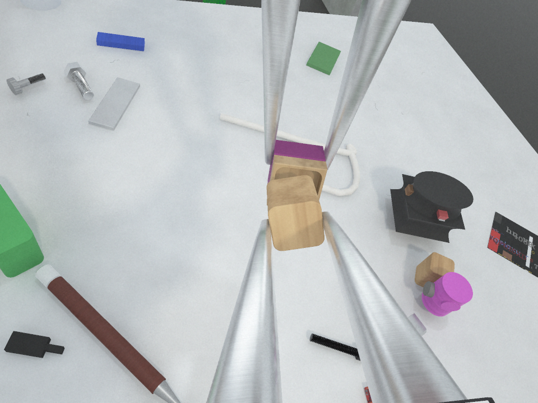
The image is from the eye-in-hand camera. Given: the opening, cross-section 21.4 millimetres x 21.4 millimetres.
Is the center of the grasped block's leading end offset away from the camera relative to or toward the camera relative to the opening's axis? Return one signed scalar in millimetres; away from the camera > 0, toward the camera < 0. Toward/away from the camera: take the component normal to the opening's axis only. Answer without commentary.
-0.5
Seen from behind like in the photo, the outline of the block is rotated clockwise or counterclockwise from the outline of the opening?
counterclockwise
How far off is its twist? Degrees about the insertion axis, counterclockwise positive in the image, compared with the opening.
+17
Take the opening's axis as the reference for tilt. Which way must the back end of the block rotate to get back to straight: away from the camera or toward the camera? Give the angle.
Away from the camera, 9°
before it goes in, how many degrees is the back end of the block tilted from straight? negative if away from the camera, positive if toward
+9°
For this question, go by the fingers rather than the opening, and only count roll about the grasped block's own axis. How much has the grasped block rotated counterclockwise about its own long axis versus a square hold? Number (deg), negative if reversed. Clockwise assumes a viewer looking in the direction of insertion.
1
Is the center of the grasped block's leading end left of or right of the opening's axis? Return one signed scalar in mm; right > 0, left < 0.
-2.3
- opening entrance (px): (296, 188)
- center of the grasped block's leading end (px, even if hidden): (291, 197)
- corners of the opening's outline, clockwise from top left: (276, 166), (323, 172), (313, 209), (269, 204)
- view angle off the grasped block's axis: 27°
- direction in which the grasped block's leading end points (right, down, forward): [-0.03, -0.46, 0.89]
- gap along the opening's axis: 7.9 mm
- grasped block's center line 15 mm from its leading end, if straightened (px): (292, 218)
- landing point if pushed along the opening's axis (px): (291, 187)
